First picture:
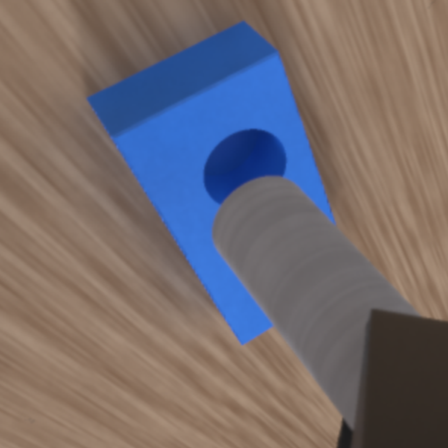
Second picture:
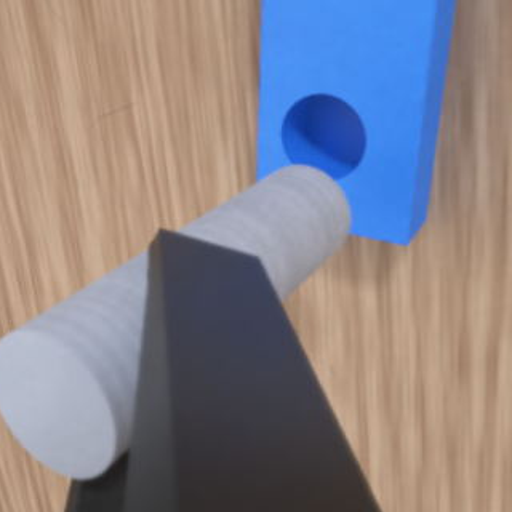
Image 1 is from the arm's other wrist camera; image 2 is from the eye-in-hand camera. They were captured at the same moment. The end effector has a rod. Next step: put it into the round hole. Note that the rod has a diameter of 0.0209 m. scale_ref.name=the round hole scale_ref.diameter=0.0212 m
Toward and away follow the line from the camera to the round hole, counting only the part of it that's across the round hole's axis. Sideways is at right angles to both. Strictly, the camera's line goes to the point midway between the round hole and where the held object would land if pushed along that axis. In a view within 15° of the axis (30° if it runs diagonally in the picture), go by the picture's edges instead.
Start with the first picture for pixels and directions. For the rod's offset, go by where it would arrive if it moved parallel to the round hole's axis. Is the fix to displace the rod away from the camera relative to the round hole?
Yes

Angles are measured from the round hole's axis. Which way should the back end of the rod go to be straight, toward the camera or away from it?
Toward the camera, by 2°.

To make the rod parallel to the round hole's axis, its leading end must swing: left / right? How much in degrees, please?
Right, 1°

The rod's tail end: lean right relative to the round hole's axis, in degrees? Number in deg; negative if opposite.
1
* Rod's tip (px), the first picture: [260, 221]
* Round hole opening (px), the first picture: [246, 169]
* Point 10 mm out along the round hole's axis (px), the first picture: [265, 191]
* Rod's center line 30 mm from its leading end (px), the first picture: [338, 313]
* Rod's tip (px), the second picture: [302, 213]
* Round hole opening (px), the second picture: [322, 138]
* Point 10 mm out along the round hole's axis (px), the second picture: [305, 149]
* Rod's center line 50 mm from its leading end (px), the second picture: [169, 315]
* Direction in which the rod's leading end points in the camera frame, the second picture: [0.55, -0.33, 0.77]
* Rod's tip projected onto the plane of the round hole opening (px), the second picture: [346, 175]
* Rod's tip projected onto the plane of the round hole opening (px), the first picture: [208, 157]

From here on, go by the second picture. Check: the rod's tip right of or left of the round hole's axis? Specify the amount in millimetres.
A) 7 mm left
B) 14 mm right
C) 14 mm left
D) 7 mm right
D
